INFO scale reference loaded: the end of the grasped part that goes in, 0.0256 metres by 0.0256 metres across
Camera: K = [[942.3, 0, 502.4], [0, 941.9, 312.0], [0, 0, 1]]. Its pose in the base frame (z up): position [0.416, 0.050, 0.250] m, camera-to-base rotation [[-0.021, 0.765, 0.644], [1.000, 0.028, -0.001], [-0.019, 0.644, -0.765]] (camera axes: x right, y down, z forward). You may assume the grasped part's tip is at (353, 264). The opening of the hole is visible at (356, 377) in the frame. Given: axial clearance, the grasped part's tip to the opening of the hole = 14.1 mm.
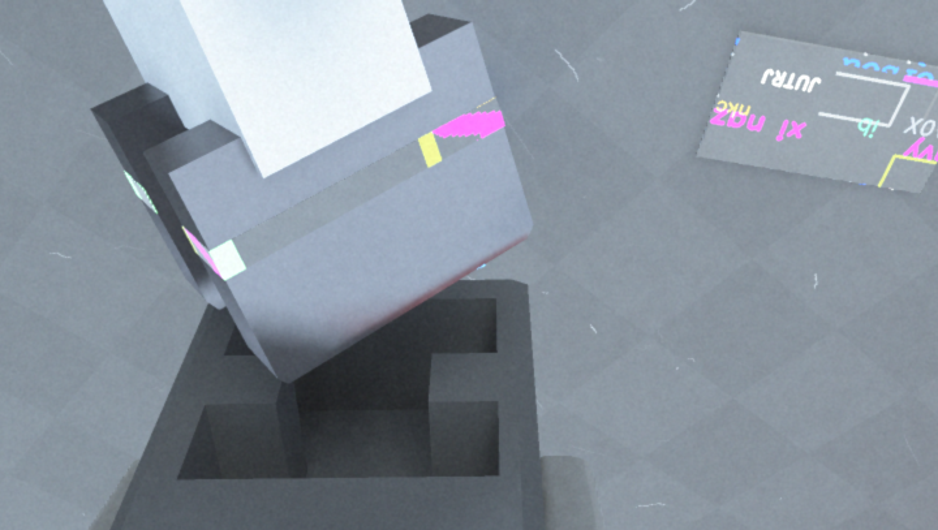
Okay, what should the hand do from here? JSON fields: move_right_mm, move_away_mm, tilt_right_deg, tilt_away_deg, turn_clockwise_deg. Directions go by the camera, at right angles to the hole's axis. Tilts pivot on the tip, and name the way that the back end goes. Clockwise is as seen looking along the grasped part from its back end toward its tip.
{"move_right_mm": -0.9, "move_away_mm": 0.9, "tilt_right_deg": 16, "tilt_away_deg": -3, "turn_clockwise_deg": 34}

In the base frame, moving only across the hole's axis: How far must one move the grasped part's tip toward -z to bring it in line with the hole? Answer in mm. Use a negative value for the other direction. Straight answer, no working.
+1

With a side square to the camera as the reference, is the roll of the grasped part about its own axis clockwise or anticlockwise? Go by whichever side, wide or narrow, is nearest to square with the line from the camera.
anticlockwise

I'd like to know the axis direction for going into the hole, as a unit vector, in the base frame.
[0.99, 0.02, 0.10]

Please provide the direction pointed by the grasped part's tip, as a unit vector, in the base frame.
[0.95, 0.30, 0.09]

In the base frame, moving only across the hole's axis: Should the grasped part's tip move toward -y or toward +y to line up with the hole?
-y

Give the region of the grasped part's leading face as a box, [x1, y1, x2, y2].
[208, 181, 517, 371]

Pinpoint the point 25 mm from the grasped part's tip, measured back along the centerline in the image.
(240, 6)

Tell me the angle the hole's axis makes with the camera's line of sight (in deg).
52 degrees

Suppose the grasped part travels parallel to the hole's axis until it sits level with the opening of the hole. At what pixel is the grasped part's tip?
(365, 381)

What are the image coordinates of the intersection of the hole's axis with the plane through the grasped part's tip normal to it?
(343, 260)
